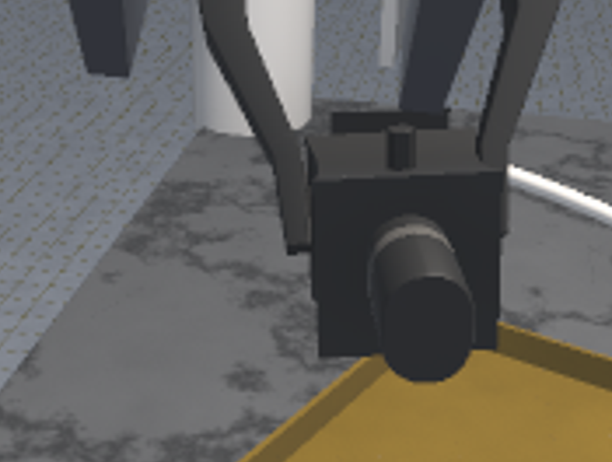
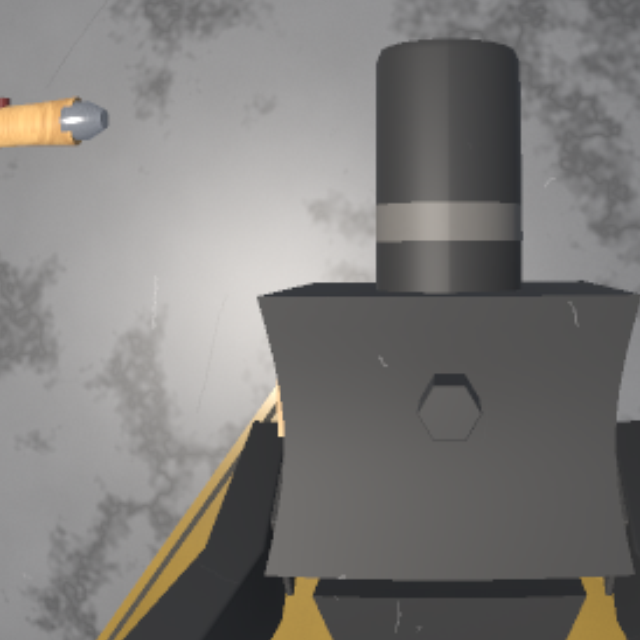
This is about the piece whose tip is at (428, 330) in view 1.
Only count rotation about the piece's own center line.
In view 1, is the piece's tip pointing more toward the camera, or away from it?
toward
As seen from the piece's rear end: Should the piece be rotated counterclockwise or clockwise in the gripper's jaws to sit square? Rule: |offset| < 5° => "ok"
ok
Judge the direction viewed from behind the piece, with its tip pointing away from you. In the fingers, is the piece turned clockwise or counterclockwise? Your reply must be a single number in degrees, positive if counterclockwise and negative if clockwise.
0
